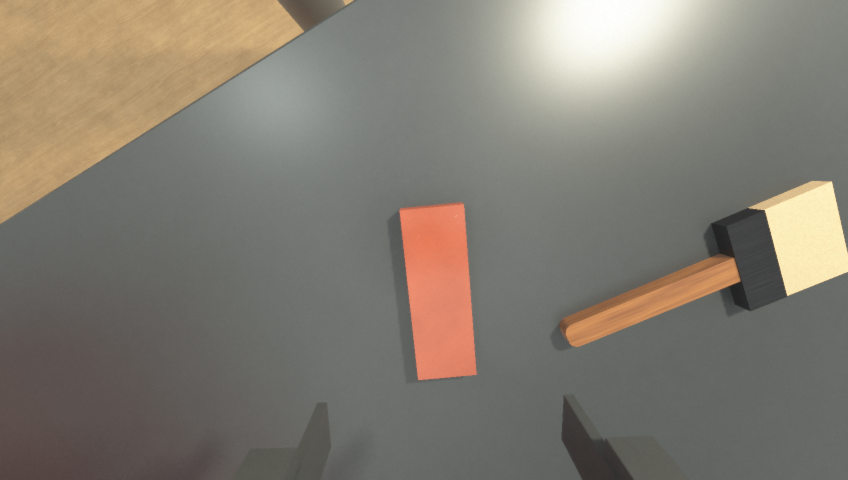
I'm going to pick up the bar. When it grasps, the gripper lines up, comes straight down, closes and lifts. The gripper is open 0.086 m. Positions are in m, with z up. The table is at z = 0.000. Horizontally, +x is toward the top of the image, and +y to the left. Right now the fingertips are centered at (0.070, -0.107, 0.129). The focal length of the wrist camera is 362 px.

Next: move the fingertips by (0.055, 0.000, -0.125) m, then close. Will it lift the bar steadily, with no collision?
Yes
